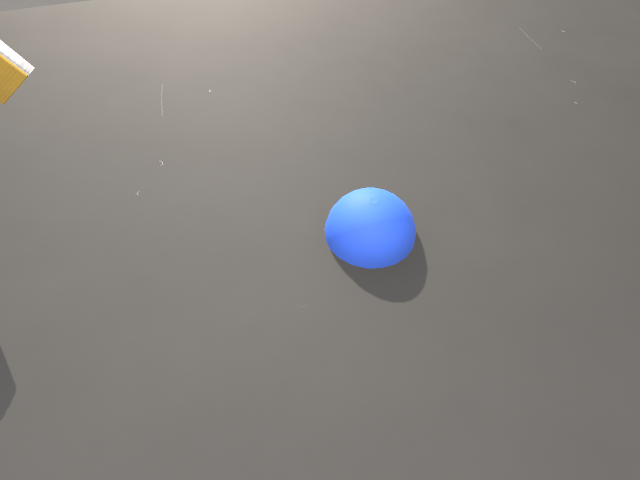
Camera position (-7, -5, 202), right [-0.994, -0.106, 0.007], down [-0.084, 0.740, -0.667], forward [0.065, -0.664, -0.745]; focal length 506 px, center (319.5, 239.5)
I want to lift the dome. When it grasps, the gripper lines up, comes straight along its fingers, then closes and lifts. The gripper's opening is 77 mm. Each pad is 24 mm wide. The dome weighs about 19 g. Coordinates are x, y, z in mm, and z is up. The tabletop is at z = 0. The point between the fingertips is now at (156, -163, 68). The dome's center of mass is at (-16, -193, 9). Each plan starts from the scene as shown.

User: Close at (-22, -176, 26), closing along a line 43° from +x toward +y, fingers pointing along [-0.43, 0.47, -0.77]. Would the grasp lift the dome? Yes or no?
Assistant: No

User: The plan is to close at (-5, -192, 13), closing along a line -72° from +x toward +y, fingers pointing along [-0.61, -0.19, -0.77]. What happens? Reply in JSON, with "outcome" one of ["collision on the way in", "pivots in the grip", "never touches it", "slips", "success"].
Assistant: {"outcome": "slips"}
